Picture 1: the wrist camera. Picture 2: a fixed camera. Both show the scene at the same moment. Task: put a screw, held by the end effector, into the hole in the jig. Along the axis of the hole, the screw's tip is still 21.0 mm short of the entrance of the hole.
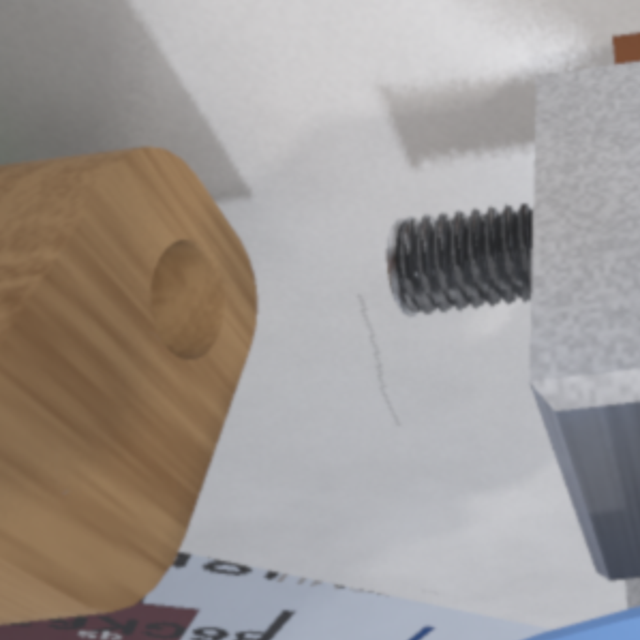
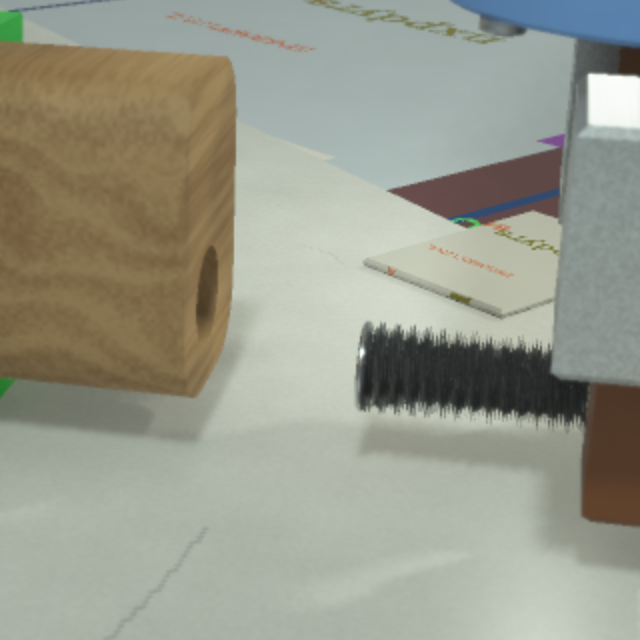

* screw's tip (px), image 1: (403, 267)
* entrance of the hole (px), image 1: (190, 299)
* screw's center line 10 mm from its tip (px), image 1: (486, 257)
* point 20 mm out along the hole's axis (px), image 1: (372, 277)
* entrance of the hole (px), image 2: (207, 295)
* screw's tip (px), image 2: (360, 365)
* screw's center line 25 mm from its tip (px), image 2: (561, 385)
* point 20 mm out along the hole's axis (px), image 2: (360, 309)
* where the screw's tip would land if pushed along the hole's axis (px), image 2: (198, 349)
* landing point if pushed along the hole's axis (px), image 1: (228, 288)

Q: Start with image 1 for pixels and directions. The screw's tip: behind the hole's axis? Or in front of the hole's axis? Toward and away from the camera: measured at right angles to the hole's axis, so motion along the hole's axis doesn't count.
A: behind

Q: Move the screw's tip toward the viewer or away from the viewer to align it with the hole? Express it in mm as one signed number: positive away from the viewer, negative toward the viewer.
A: -7.5

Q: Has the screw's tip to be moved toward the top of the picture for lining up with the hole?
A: no

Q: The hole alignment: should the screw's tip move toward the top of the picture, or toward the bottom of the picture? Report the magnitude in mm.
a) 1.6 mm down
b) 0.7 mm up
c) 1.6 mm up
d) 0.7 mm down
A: d

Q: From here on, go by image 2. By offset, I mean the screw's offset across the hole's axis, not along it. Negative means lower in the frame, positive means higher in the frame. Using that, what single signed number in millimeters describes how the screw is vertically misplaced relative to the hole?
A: -7.1 mm

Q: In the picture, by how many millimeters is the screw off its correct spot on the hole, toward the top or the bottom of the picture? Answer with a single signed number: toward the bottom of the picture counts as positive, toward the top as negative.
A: +7.1 mm
